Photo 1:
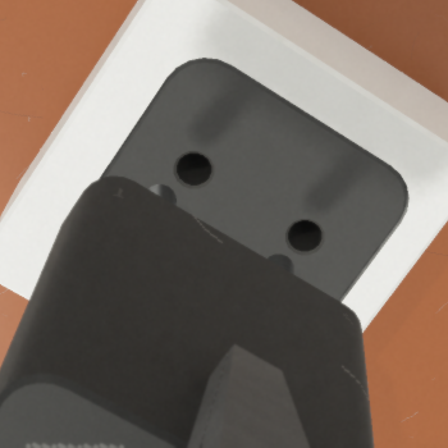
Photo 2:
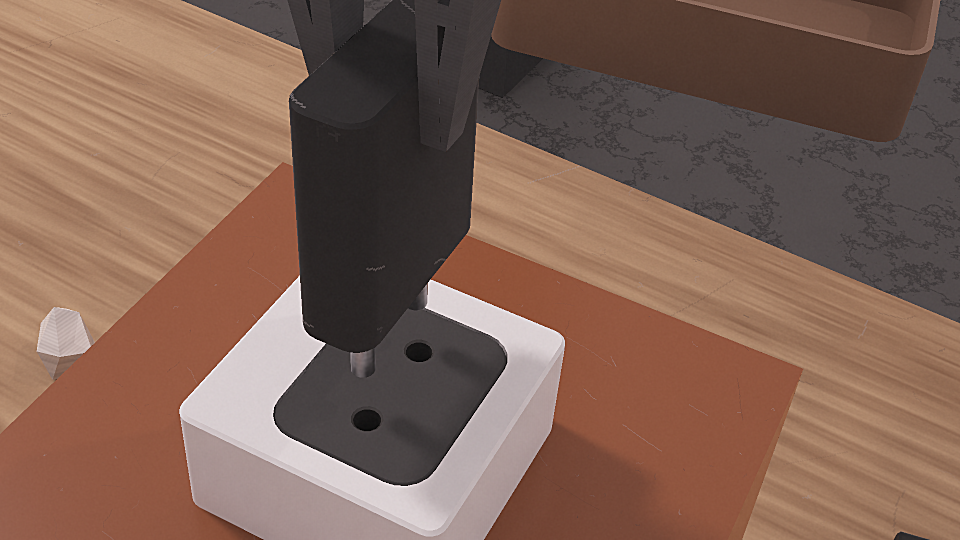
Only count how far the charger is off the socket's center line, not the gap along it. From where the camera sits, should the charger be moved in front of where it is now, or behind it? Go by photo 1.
in front
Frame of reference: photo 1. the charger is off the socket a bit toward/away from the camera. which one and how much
away, 0.9 mm
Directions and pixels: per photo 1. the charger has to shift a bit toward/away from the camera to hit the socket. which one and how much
toward, 0.9 mm
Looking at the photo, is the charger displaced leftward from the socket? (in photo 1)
Yes
